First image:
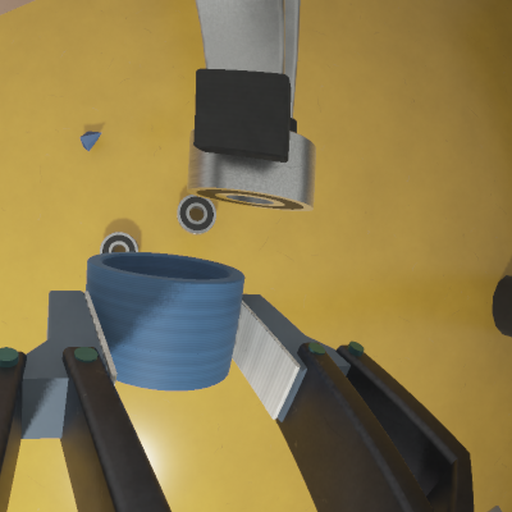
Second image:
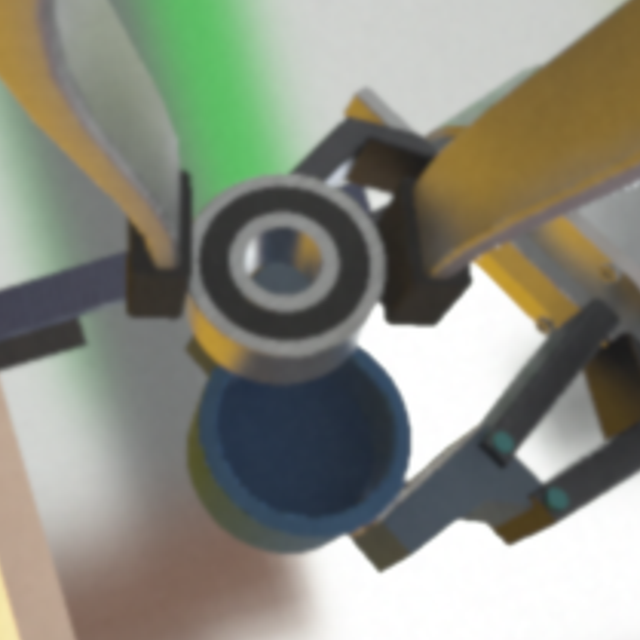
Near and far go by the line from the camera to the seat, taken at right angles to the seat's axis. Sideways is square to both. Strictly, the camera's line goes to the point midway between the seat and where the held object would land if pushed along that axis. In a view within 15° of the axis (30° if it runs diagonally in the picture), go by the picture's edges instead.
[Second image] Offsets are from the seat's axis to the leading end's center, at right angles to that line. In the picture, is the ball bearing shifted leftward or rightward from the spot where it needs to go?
It's shifted leftward.

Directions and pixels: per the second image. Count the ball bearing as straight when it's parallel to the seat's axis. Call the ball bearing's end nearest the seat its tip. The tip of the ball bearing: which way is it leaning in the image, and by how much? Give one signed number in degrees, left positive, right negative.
-6°

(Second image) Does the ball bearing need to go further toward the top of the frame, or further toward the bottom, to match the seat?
Further toward the bottom

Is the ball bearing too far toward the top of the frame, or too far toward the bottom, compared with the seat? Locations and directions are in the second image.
Too far toward the top

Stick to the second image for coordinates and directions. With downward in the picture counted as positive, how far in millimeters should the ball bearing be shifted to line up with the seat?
+21 mm
